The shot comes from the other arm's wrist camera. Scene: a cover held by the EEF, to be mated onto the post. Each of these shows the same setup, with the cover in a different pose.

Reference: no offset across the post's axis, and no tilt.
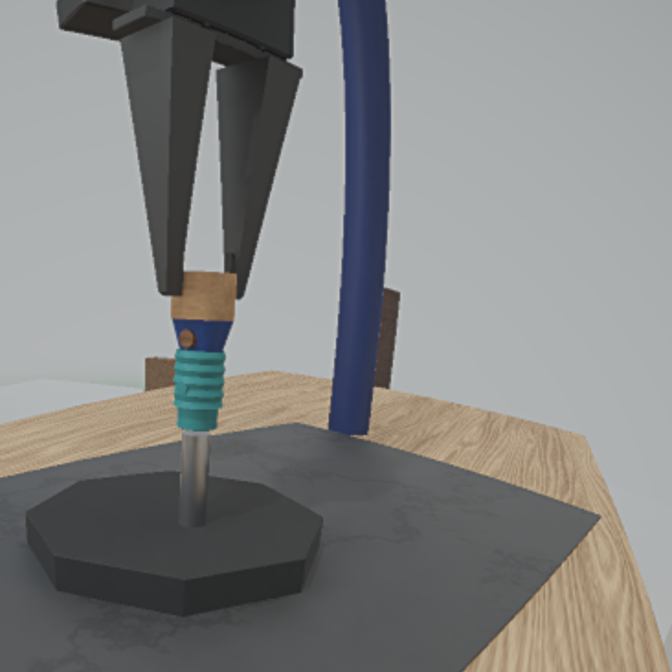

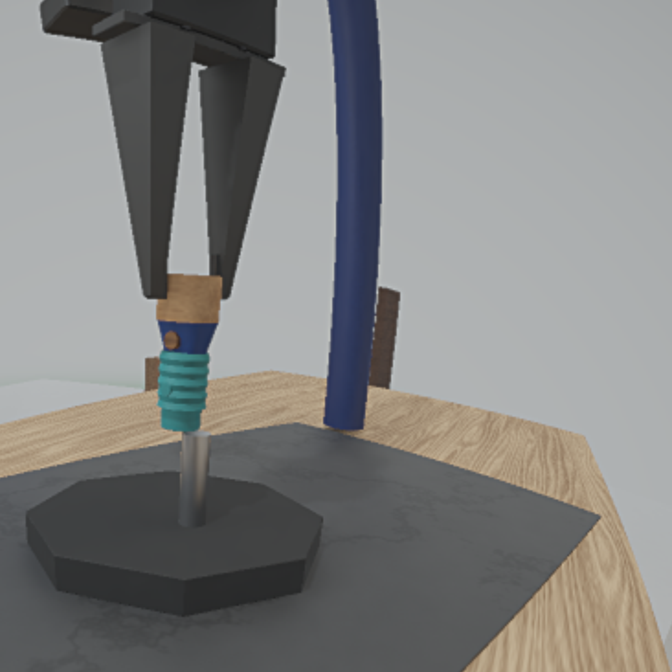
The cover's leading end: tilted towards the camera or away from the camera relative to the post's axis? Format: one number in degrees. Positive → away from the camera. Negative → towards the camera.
1
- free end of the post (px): (196, 433)
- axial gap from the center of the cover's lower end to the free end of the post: 1.7 mm

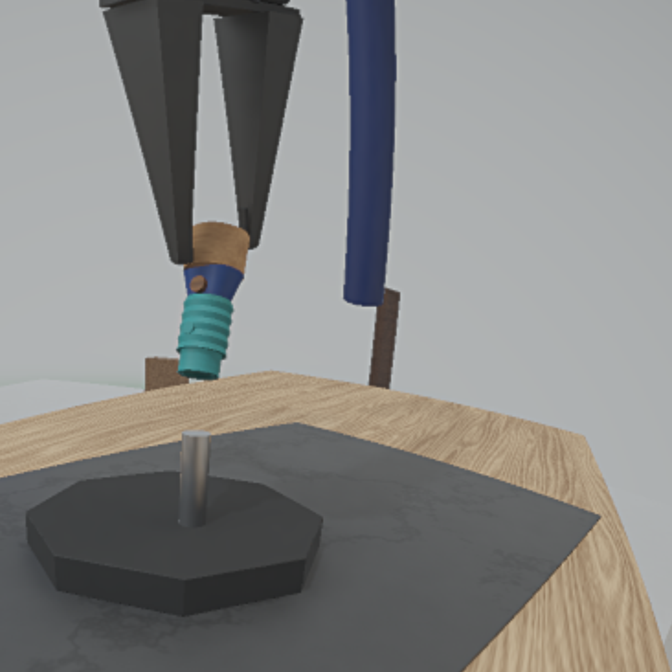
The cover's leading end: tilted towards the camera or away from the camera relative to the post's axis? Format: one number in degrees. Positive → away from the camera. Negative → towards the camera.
-20
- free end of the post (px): (196, 433)
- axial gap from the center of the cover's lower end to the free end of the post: 27.8 mm

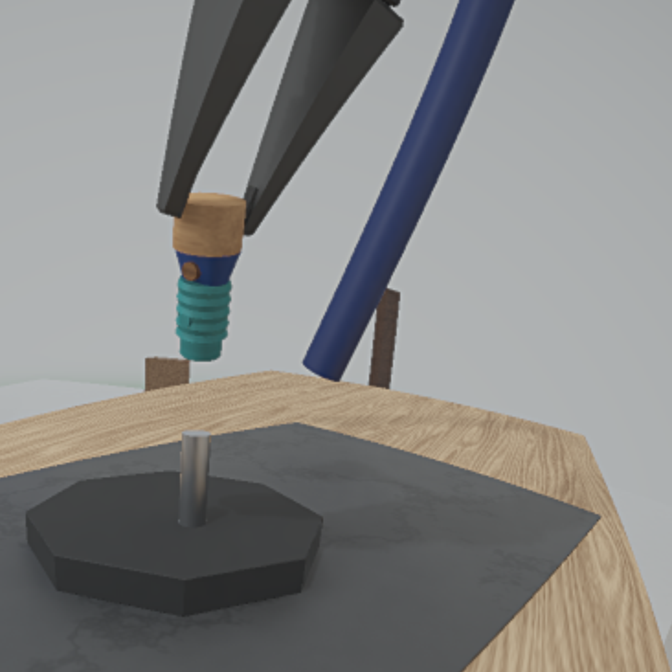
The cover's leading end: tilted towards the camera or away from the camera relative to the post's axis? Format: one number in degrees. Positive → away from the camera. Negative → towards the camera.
21
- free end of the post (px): (196, 433)
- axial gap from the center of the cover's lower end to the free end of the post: 38.0 mm

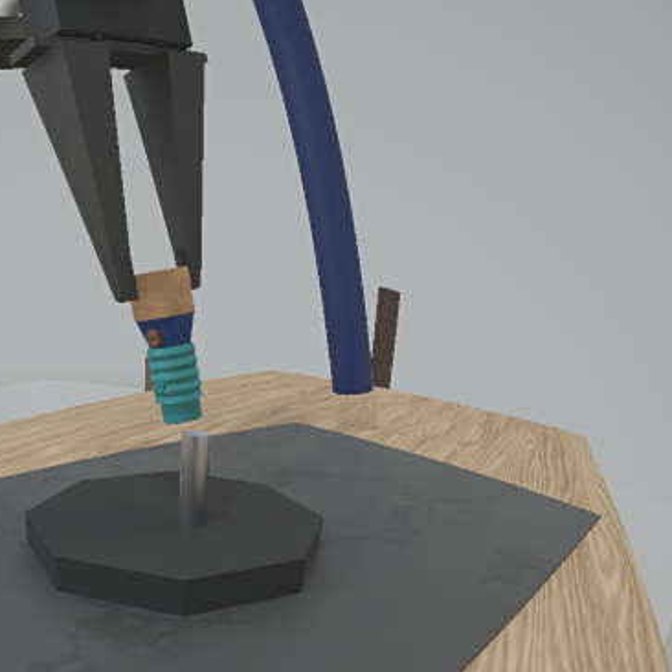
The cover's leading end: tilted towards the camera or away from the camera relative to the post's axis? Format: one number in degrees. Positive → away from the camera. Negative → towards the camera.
1
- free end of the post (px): (196, 433)
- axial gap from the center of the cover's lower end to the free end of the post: 4.5 mm

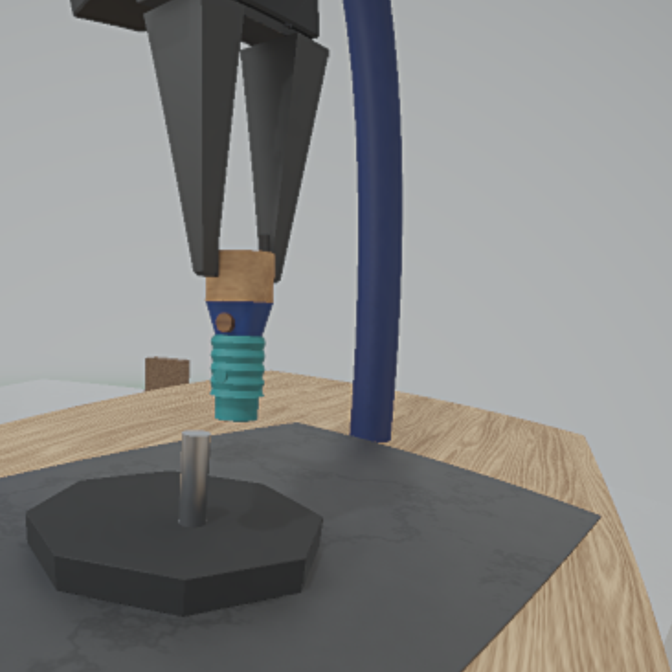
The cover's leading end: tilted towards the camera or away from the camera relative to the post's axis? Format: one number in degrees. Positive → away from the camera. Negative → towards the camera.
-2
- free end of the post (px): (196, 433)
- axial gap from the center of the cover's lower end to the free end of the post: 11.7 mm

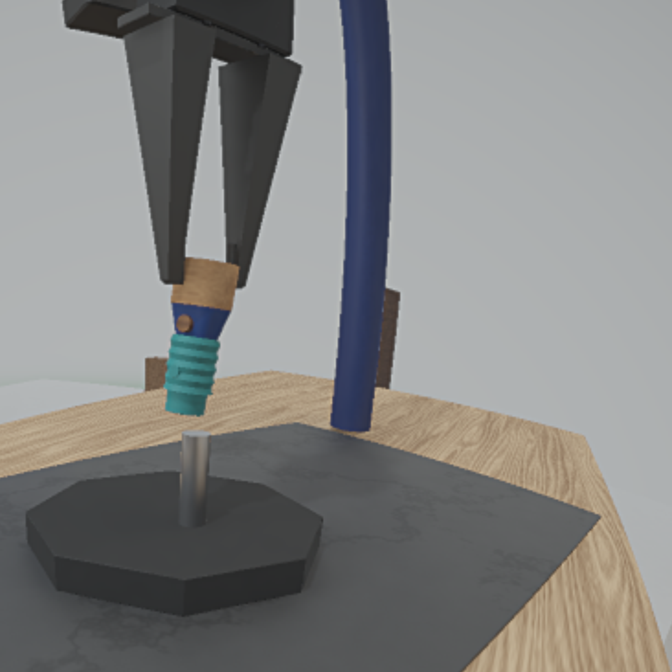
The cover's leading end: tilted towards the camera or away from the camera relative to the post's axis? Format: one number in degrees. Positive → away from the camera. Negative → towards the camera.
-2
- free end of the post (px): (196, 433)
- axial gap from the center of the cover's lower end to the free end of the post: 8.7 mm

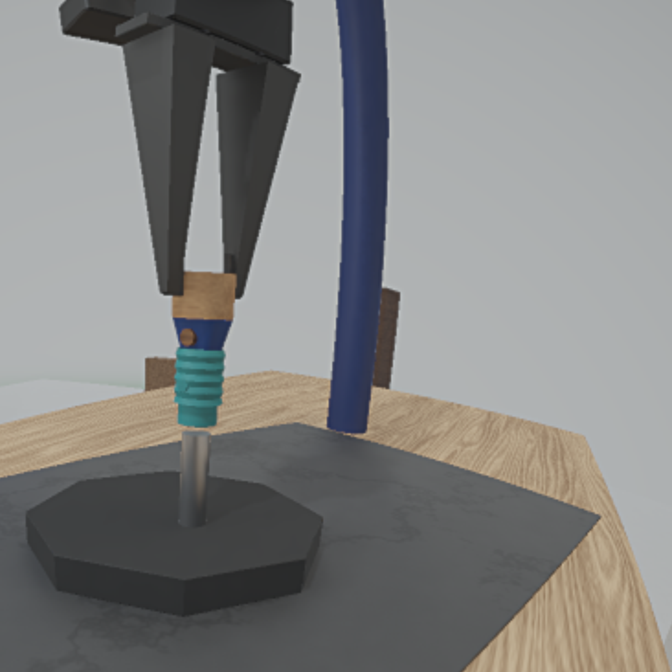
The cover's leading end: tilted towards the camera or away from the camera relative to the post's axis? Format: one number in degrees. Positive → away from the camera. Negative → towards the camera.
0
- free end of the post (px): (196, 433)
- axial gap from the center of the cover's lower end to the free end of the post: 3.1 mm
